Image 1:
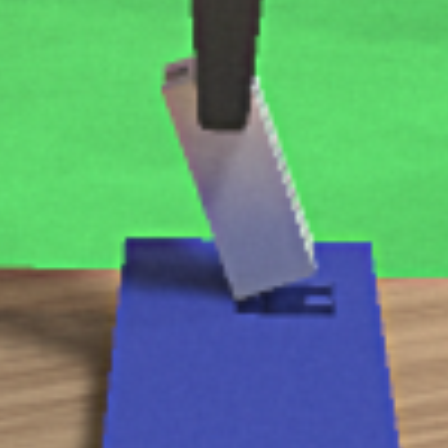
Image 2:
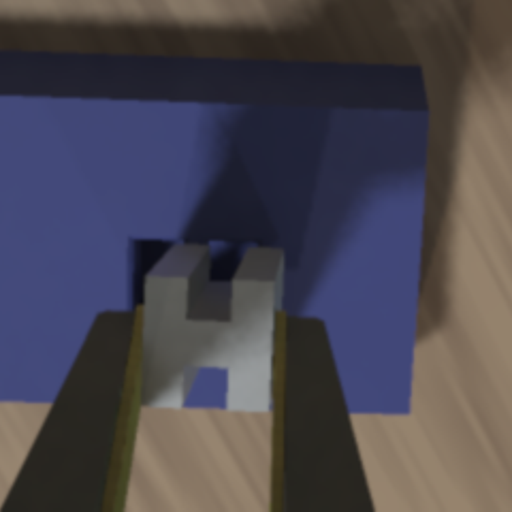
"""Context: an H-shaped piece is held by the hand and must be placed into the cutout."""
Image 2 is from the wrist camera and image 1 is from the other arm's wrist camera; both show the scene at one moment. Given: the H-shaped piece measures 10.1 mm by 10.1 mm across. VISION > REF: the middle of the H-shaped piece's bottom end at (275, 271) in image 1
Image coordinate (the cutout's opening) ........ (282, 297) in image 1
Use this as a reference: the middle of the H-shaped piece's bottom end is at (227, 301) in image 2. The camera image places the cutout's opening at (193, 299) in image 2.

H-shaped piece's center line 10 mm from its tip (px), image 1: (249, 197)
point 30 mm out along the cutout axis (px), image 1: (293, 52)
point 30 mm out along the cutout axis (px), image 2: (172, 476)
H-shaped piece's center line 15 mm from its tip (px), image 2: (217, 322)
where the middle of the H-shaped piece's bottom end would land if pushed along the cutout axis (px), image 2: (228, 290)
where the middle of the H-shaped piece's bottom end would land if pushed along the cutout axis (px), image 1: (274, 287)
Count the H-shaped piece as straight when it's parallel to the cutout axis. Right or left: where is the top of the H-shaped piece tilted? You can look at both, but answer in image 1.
left
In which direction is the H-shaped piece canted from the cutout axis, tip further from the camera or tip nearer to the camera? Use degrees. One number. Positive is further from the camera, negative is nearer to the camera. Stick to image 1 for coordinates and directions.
+3
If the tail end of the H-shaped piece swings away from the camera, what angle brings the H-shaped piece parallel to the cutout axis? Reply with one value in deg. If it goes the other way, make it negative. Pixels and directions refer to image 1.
+3
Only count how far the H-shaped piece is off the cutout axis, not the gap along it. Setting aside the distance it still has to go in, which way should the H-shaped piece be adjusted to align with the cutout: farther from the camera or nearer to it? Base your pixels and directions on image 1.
Nearer
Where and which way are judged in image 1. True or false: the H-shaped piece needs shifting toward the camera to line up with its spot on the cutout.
True
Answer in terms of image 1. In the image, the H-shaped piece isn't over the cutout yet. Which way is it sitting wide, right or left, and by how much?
Left, 1 mm
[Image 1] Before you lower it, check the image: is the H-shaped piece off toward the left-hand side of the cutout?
Yes
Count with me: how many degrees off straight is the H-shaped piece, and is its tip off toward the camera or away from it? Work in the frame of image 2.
20 degrees, away from the camera.
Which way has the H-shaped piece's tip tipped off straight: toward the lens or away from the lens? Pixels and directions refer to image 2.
Away from the lens, by 20°.
